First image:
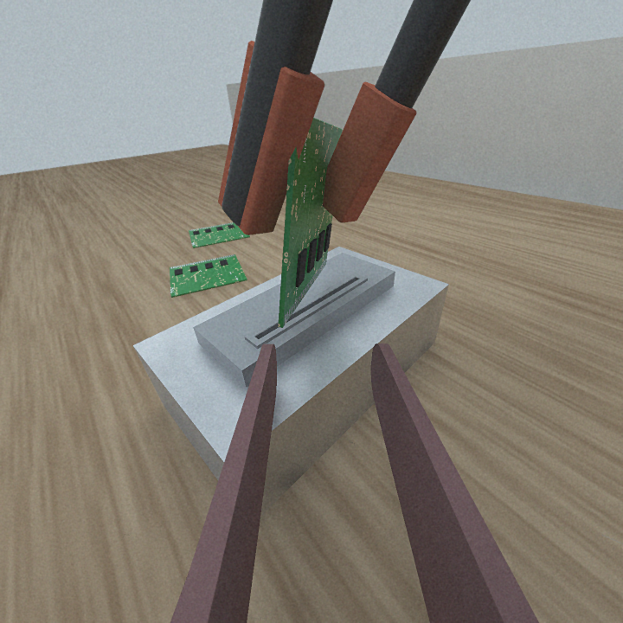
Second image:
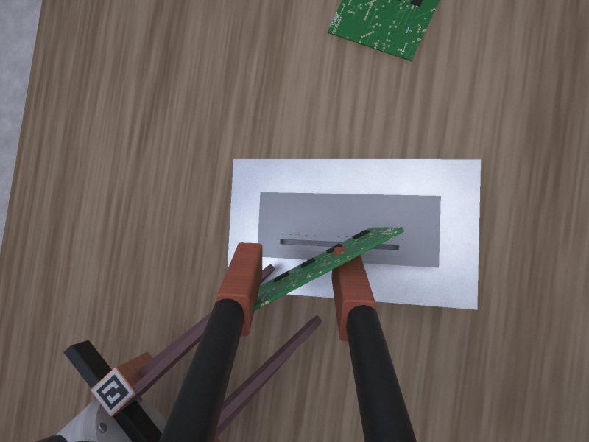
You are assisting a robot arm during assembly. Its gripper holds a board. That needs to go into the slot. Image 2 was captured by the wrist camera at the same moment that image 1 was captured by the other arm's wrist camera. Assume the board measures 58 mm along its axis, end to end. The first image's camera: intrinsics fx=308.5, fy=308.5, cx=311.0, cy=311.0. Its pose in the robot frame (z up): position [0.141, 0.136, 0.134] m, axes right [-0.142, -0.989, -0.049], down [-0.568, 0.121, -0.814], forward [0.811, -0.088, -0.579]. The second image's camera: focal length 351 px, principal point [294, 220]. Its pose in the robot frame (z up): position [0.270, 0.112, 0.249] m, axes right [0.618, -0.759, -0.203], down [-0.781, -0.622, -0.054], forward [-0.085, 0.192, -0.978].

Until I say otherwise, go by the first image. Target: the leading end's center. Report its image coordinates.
[307, 289]
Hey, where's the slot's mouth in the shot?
[313, 303]
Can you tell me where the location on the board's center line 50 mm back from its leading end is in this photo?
[322, 149]
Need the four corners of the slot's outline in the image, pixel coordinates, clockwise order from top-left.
[255, 335], [355, 276], [359, 278], [258, 338]
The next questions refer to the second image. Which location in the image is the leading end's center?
[315, 258]
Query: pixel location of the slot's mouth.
[337, 244]
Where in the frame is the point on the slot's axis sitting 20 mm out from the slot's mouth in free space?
[334, 244]
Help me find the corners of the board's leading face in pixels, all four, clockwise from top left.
[261, 284], [367, 228], [369, 231], [262, 287]
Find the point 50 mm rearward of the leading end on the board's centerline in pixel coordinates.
[321, 269]
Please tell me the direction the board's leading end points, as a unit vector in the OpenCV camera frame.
[0.01, 0.02, 1.00]
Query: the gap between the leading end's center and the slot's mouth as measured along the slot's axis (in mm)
15 mm
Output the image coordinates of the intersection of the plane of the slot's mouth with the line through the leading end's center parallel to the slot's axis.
[319, 256]
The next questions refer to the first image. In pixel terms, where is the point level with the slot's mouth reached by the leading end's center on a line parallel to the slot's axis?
[309, 319]
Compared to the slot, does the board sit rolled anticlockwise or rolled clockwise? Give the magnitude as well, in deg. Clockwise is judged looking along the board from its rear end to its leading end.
Anticlockwise, 31°
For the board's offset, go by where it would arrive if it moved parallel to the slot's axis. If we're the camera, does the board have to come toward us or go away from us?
away from us
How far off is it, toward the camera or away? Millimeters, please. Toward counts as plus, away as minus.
+12 mm
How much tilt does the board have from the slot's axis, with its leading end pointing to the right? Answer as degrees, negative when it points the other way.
-9
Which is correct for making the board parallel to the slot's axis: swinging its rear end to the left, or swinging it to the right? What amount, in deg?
Left, 9°
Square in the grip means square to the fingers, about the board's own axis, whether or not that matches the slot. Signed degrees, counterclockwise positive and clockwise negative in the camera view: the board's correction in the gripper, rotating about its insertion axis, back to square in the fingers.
-31°
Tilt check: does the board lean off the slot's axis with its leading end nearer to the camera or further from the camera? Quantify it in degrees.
Nearer, 6°
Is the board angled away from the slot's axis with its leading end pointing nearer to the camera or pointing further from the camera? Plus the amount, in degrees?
Nearer, 6°
